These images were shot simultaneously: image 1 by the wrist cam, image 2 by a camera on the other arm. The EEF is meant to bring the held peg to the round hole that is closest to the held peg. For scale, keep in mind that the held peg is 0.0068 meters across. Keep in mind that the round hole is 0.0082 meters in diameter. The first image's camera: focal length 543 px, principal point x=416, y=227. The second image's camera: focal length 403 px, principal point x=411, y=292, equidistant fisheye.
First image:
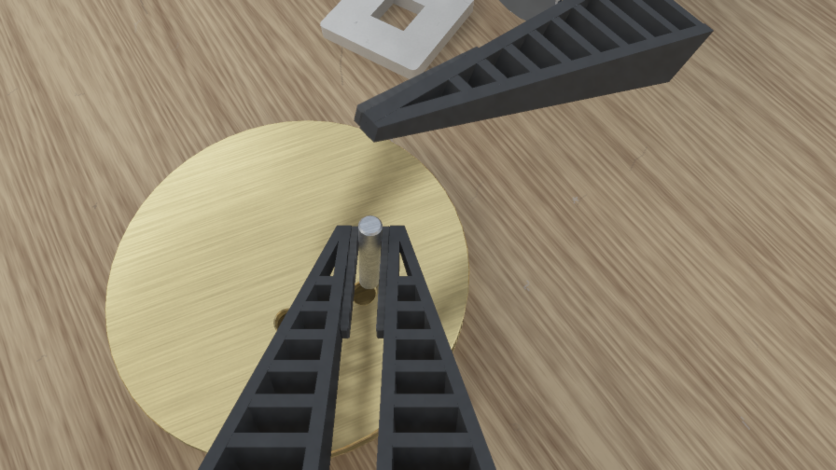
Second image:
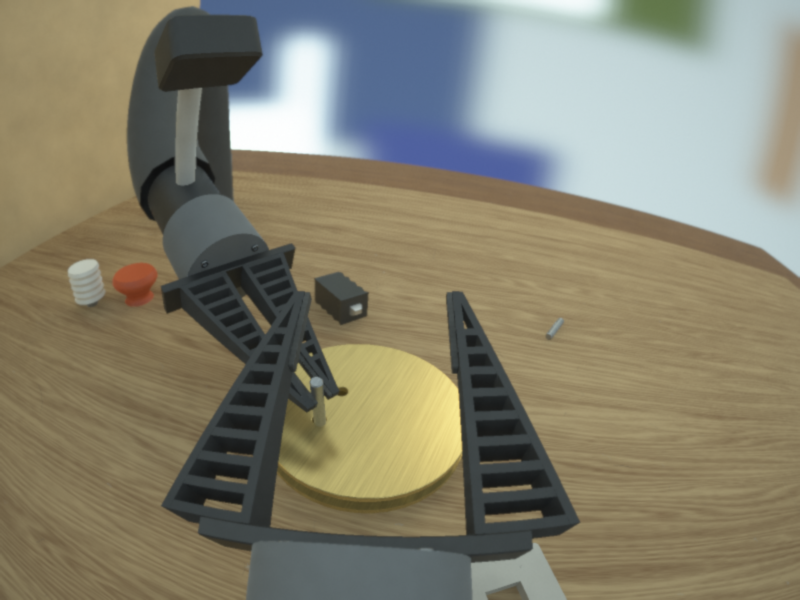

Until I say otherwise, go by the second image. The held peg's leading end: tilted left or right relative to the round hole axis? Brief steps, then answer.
Leading end at x=320, y=422
30 mm back along its center line: x=316, y=389
If it were straight, that would be at x=318, y=382
The difference has a component of 1.6 px left
At about 1.97 px/mm, that's 1.6 / 1.97 = 0.8 mm
Its back end leans asin(0.8 / 30) = 2° that way, so its leading end points right
Answer: right
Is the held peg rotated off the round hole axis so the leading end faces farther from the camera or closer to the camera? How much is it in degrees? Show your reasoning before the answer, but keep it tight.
If it were straight, the held peg would be seen about 42° from end-on
It's seen about 34° from end-on
Its back end leans 42 - 34 = 8° closer to the camera, so its leading end points farther from the camera
Answer: 8 deg farther
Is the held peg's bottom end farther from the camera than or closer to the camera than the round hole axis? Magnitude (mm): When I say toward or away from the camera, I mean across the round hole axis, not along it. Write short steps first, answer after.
The second image: leading end at x=320, y=422, round hole at x=319, y=419
The first image: leading end at x=369, y=280, round hole at x=363, y=292
Let g be the gap along the axis, d the offset away from the second image's camera, and s the offset to the right in the second image
s ≈ 0.5 mm
In the second image it looks -1.7 mm out along the axis: 0.67 g + 0.74 d = -1.7
In the first image it looks 3.2 mm out along the axis: 0.34 g - 0.53 d + 0.78 s = 3.2
Solving: g = 1.9 mm, d = -4.1 mm
Answer: 4.1 mm closer
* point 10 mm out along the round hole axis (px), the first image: x=360, y=282
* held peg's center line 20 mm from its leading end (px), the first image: x=369, y=252
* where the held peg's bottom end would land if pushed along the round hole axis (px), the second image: x=320, y=424
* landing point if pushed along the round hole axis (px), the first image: x=369, y=282
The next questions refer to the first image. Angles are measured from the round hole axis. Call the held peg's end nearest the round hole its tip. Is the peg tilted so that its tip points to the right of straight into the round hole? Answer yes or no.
no
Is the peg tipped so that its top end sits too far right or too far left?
right
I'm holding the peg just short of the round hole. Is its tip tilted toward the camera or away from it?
Toward the camera.
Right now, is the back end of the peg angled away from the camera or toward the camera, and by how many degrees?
Away from the camera, 3 degrees
